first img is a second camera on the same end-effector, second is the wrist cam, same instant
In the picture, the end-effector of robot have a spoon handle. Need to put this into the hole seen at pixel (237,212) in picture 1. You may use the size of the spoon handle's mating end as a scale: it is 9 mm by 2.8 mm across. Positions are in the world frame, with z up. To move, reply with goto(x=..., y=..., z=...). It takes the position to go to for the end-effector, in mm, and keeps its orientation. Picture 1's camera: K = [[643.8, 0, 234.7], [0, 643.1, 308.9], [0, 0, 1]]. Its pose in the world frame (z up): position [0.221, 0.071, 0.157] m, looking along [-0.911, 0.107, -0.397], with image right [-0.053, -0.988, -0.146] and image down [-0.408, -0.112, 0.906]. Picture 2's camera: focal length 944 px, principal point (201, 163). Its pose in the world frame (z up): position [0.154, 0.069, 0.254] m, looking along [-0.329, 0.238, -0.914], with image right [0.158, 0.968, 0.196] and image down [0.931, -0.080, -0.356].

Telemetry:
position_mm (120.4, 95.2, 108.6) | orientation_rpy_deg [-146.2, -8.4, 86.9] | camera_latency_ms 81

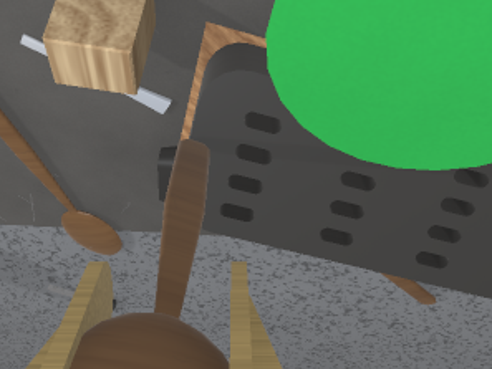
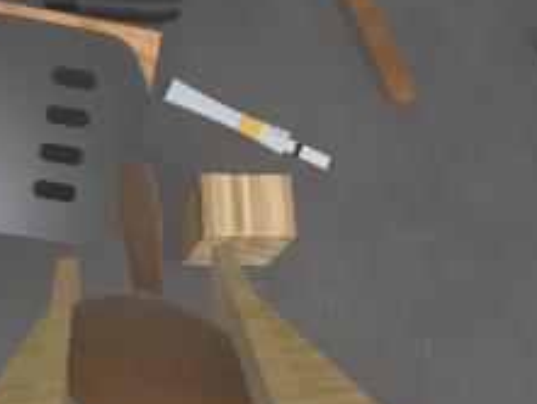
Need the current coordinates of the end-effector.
(120.4, 95.2, 108.6)
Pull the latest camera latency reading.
81 ms
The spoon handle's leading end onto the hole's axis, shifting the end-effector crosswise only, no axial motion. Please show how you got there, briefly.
Now at (120.4, 95.2, 108.6)
Move by (-17.8, -12.3, 9.7)
x: 120.4 - 17.8 = 102.6
y: 95.2 - 12.3 = 82.9
z: 108.6 + 9.7 = 118.3
So: goto(x=102.6, y=82.9, z=118.3)
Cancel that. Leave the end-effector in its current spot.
goto(x=120.4, y=95.2, z=108.6)
